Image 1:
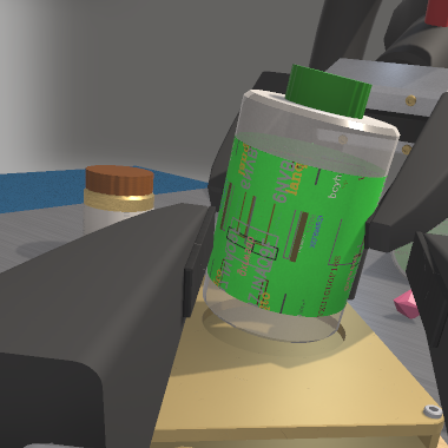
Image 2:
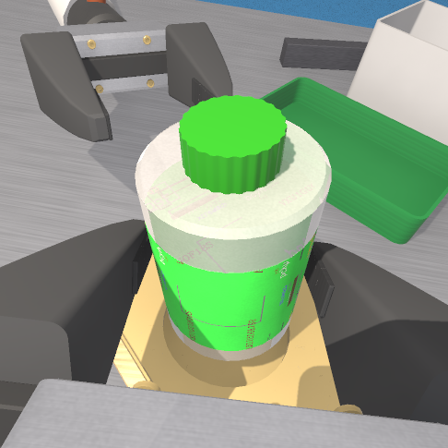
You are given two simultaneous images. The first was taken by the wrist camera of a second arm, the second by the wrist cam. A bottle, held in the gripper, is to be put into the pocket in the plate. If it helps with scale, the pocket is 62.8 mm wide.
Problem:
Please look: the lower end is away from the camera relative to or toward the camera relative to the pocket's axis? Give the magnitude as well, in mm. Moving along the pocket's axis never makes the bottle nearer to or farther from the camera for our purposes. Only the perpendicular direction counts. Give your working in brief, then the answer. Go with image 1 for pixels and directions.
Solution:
Image 1: lower end at (270, 309), pocket at (274, 323)
Image 2: lower end at (229, 304), pocket at (226, 324)
Let g be the gap along the axis, d the offset away from image 1's camera, and s the offset to the right in image 1
s ≈ -2.3 mm
In image 1 it looks 5.8 mm out along the axis: 0.92 g + 0.39 d = 5.8
In image 2 it looks 9.3 mm out along the axis: 0.49 g - 0.71 d - 0.51 s = 9.3
Solving: g = 8.6 mm, d = -5.5 mm
Answer: toward, 5.5 mm

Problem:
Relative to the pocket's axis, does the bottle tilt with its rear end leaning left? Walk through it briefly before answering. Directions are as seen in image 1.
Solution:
Lower end at (270, 309)
50 mm back along its center line: (300, 195)
If it were straight, that would be at (285, 191)
The difference has a component of 15.2 px right
At about 2.57 px/mm, that's 15.2 / 2.57 = 5.9 mm
Its rear end leans asin(5.9 / 50) = 7° that way, so its lower end points left
Answer: no

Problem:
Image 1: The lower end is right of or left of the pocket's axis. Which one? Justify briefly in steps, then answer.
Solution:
Lower end at (270, 309), pocket at (274, 323)
Gap along the axis ≈ 8.6 mm
Pushed straight in, it lands at (268, 328)
Its miss has a component of 5.3 px left
Scale that way ≈ 2.32 px/mm
Offset = 5.3 / 2.32 = 2.3 mm
Answer: left

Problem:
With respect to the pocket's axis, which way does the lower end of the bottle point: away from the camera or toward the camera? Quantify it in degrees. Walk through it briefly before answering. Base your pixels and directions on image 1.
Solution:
If it were straight, the bottle would be seen about 68° from end-on
It's seen about 66° from end-on
Its rear end leans 68 - 66 = 2° toward the camera, so its lower end points away from the camera
Answer: away, 2 degrees
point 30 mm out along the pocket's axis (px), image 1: (282, 258)
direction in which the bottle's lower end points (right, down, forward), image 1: [-0.23, 0.90, 0.38]
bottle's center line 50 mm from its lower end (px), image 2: (230, 235)
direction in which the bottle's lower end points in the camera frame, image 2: [0.05, 0.58, 0.81]
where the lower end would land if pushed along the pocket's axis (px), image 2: (227, 313)
